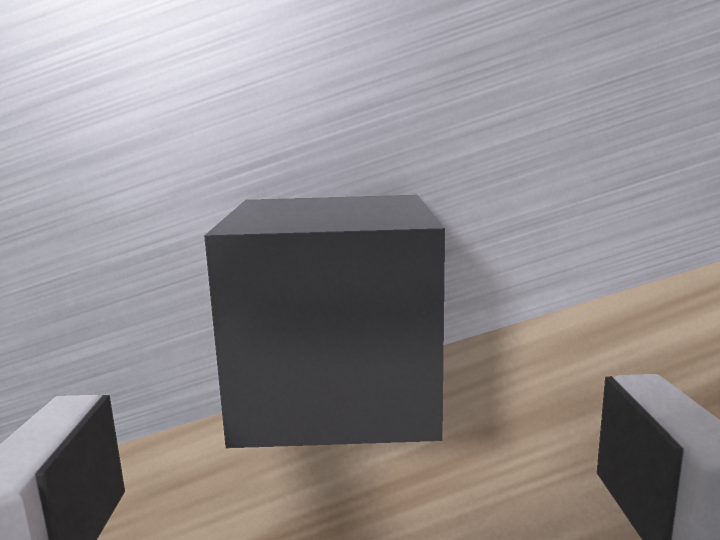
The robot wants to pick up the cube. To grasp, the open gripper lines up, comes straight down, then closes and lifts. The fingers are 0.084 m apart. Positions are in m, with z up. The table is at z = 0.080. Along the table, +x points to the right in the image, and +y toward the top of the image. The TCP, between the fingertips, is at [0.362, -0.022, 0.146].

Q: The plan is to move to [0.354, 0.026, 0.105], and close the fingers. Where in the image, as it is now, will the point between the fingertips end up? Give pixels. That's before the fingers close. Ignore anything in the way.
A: [319, 142]

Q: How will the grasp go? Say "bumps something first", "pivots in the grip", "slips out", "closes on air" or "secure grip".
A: closes on air
